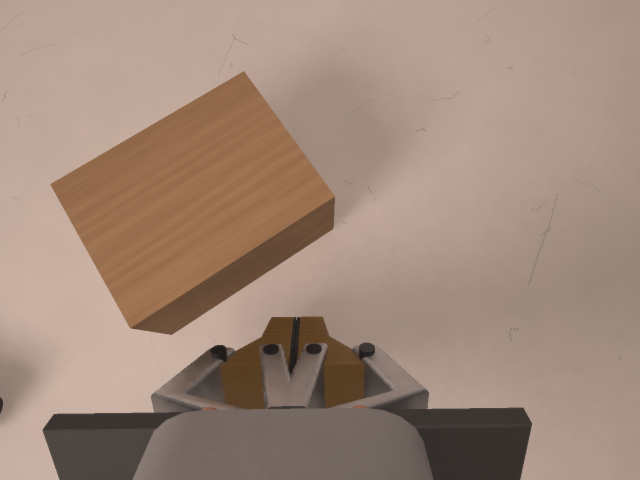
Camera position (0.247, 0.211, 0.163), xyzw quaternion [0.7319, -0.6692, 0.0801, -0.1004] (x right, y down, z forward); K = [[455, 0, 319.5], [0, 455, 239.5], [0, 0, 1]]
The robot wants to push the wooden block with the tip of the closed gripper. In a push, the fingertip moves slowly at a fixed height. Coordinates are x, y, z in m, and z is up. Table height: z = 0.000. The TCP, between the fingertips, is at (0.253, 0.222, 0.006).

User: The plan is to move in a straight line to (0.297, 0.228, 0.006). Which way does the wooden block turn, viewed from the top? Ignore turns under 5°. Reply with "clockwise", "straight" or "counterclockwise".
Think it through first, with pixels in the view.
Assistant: The push goes from (298, 340) to (294, 213).
In the view, it goes mostly up.
The center of mass is at (206, 208). Projected to the push's height, it's at (214, 218).
The push's line passes right of the center of mass.
Pushing up, right of the center of mass, turns it counterclockwise.
Answer: counterclockwise
